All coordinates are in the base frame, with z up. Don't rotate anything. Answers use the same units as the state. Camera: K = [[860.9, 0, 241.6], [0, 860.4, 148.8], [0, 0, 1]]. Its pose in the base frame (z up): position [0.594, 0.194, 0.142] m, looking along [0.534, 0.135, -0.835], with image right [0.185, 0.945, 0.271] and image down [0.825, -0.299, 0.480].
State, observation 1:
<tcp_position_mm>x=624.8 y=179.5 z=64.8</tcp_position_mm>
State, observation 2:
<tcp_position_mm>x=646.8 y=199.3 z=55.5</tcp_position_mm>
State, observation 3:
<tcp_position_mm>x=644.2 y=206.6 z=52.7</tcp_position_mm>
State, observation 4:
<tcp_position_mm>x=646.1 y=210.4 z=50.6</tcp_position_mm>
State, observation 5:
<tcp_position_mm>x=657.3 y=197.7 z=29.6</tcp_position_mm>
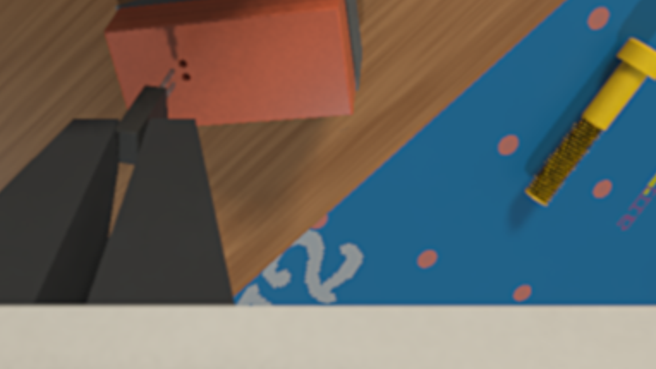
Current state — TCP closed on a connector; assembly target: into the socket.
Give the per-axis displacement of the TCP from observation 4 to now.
x=11.2 y=-12.7 z=-21.0
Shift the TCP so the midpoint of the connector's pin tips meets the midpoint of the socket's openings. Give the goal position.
x=658.0 y=200.1 z=26.9
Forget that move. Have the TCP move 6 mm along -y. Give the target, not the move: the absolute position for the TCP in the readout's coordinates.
x=657.3 y=191.7 z=29.6
